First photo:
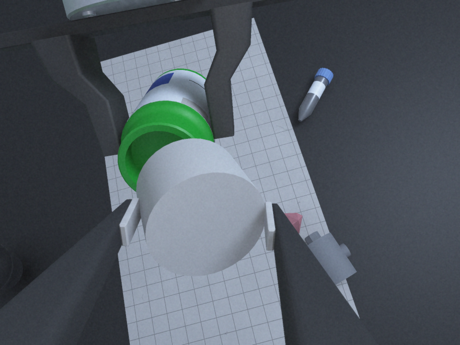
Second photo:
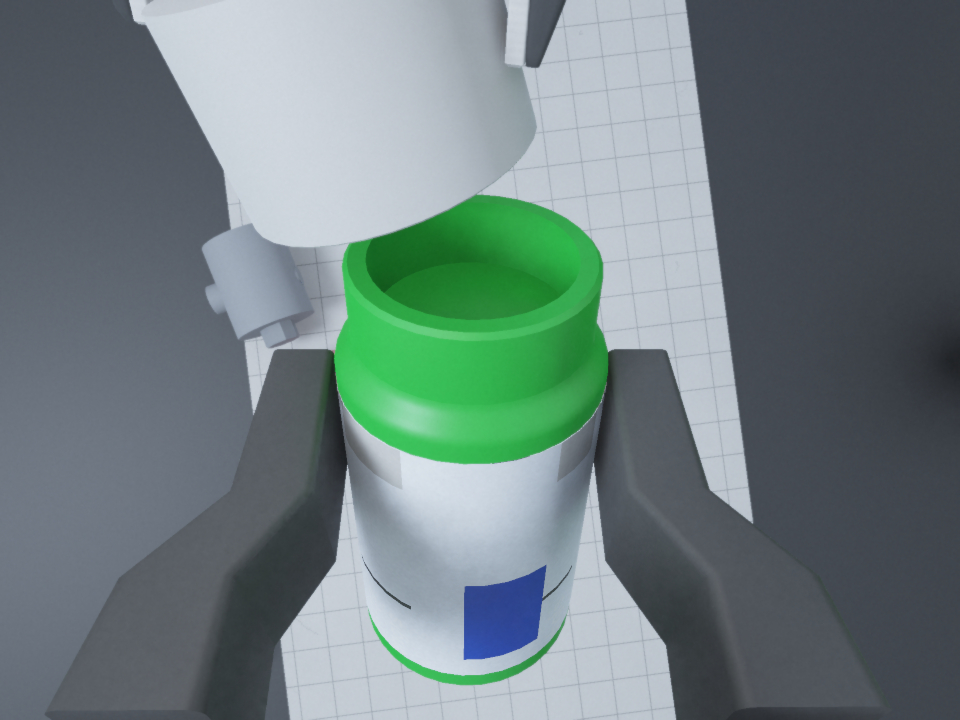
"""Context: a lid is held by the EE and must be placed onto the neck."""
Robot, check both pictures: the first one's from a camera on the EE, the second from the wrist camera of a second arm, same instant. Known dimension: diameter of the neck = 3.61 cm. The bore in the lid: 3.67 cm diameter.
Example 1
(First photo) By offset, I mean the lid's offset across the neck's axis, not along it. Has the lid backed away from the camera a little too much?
Yes

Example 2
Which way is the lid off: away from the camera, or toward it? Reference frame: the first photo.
away

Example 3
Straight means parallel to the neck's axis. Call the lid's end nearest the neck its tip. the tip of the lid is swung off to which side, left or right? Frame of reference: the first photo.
left

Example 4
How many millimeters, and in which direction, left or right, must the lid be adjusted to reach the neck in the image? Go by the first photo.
12.5 mm, left

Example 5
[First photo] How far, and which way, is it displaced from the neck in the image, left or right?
12.5 mm right

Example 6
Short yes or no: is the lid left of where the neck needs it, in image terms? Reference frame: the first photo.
No

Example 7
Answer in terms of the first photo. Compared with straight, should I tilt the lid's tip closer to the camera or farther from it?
Closer to the camera.
